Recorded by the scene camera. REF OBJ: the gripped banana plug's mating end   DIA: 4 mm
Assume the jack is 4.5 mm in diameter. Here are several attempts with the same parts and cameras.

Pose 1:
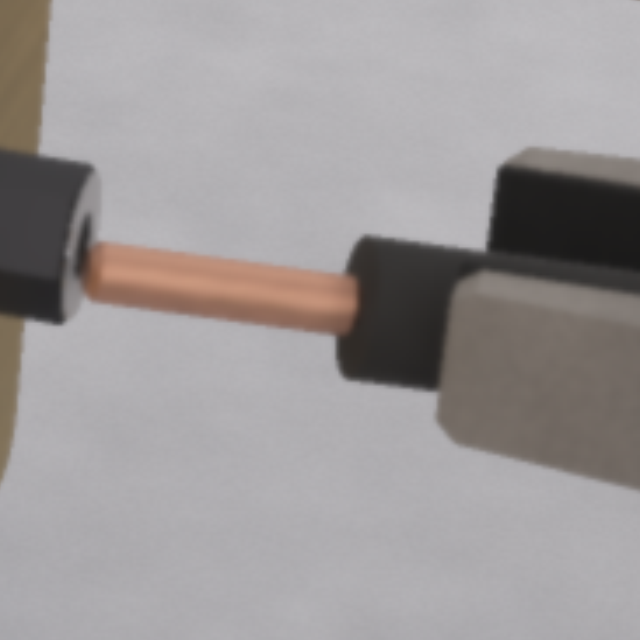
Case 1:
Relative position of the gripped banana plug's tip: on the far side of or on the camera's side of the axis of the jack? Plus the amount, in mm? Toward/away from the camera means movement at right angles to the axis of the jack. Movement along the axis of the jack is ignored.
camera's side, 3 mm
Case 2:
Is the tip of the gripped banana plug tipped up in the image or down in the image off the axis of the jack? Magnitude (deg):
down, 2 deg
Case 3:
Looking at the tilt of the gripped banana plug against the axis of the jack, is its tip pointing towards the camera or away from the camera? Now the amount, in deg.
towards, 22 deg
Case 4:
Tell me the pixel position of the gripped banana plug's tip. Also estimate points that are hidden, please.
[86, 270]
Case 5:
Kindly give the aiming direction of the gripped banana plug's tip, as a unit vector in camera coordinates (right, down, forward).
[-0.99, -0.13, -0.10]

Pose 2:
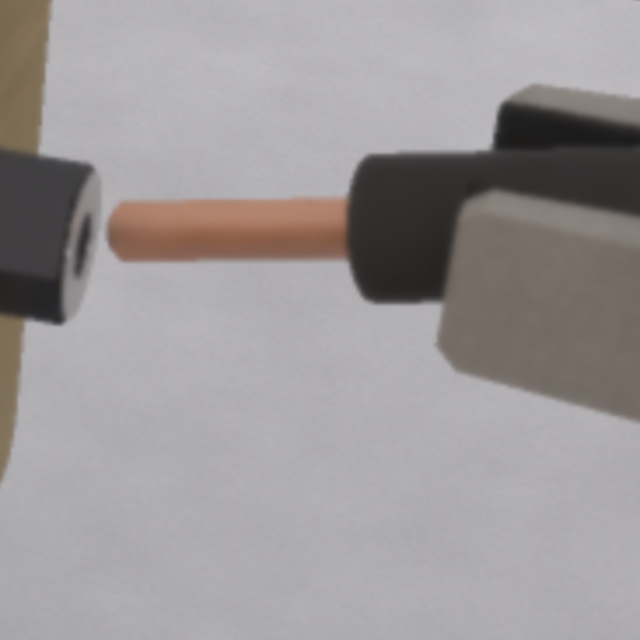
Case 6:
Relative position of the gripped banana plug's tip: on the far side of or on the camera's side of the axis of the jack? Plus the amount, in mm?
far side, 3 mm
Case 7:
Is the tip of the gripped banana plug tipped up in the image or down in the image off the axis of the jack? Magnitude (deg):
down, 10 deg
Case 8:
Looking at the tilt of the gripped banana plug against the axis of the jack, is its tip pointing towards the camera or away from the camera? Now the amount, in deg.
away, 16 deg
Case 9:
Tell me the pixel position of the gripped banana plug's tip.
[115, 231]
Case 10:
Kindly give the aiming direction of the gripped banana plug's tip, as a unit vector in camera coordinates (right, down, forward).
[-0.85, 0.00, 0.52]

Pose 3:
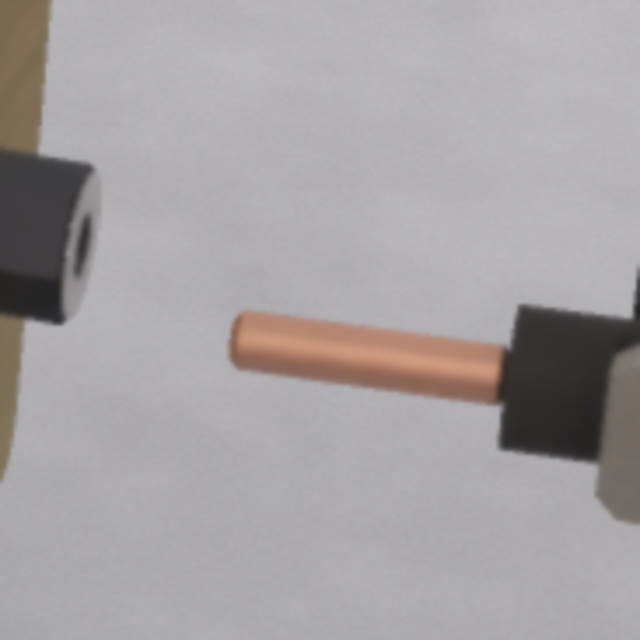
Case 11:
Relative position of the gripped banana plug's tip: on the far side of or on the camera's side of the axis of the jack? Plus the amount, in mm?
far side, 5 mm
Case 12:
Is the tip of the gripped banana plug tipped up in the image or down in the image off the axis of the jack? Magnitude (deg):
down, 3 deg
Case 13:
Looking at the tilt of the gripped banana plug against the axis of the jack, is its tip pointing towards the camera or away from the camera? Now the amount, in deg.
towards, 1 deg
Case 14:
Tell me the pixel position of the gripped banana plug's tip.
[232, 338]
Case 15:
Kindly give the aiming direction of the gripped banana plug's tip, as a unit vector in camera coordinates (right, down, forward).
[-0.96, -0.13, 0.26]

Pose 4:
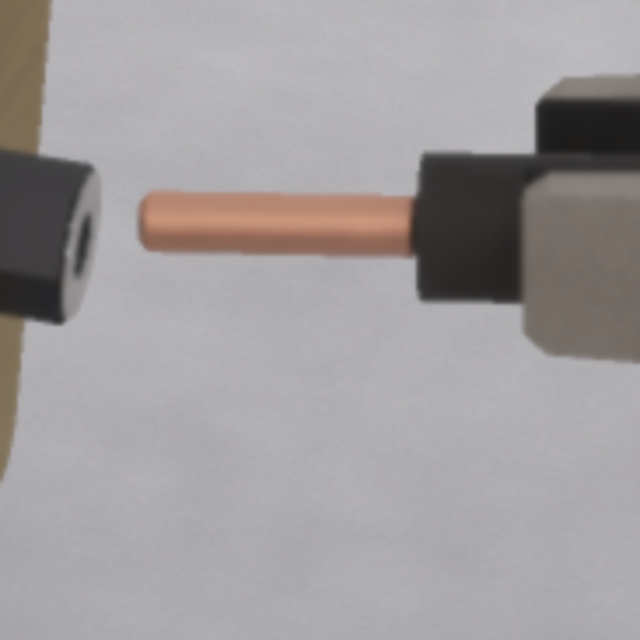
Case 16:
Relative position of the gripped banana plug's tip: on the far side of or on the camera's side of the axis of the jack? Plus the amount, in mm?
0 mm
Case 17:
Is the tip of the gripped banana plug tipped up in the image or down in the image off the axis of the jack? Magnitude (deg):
down, 9 deg
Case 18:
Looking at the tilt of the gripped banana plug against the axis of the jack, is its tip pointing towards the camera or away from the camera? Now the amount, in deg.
towards, 1 deg
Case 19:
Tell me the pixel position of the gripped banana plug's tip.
[140, 221]
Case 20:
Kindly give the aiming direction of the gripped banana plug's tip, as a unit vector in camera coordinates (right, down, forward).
[-0.96, -0.02, 0.27]

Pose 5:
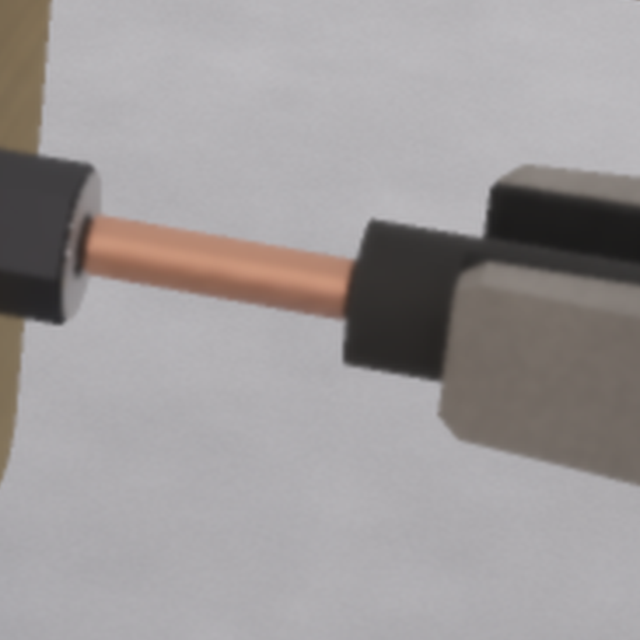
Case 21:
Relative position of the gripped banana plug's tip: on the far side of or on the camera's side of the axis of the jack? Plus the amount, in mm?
0 mm
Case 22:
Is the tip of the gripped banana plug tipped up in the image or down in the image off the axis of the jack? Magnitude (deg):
0 deg
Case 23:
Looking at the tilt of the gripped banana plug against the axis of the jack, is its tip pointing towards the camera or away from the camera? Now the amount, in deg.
0 deg
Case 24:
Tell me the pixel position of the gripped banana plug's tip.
[84, 243]
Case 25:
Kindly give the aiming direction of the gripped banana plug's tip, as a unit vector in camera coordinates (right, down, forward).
[-0.95, -0.18, 0.27]

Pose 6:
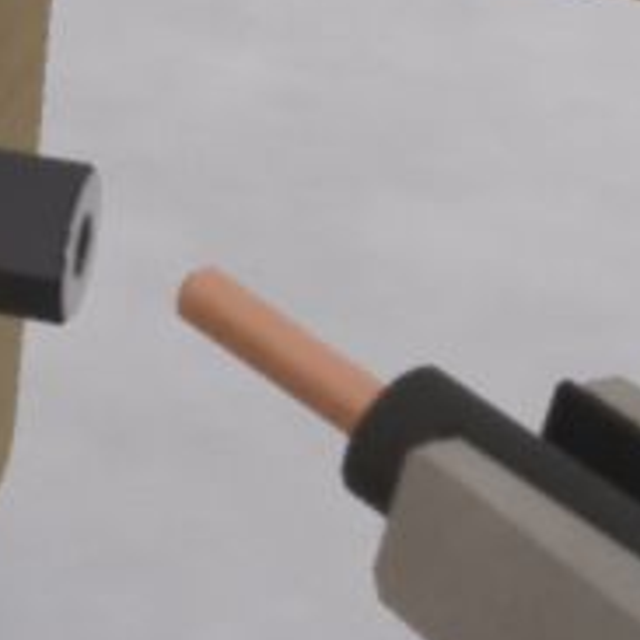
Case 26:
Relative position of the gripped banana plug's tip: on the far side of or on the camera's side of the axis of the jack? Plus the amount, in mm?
far side, 1 mm
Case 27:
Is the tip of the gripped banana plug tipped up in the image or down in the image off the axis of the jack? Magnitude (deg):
up, 21 deg
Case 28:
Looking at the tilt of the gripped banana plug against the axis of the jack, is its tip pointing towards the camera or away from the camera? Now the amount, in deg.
away, 25 deg
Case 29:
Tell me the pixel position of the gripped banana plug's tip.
[192, 288]
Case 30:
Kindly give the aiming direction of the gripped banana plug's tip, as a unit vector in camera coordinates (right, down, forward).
[-0.62, -0.49, 0.61]

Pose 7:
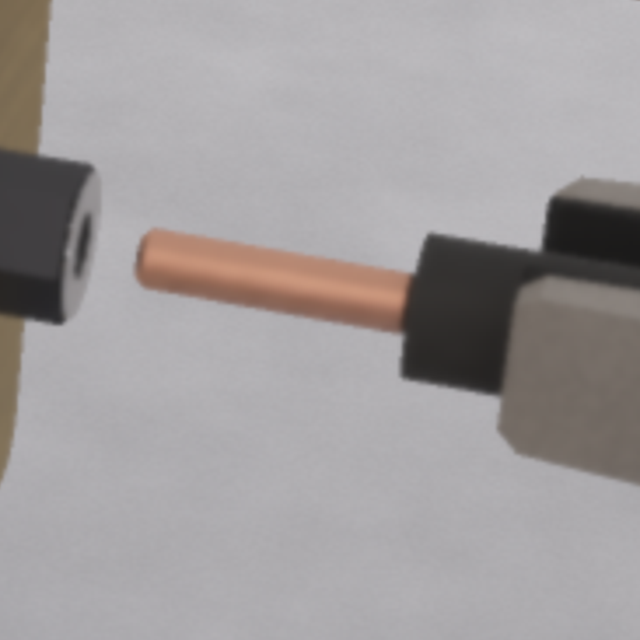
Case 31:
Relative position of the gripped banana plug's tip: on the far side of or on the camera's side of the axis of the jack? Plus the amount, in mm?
0 mm
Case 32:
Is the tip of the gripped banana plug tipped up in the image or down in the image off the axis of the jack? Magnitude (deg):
0 deg
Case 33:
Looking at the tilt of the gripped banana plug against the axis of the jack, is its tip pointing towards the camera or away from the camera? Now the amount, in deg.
0 deg
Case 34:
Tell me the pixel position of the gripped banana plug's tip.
[139, 256]
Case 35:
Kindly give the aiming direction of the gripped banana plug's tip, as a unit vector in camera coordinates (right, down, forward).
[-0.95, -0.18, 0.27]
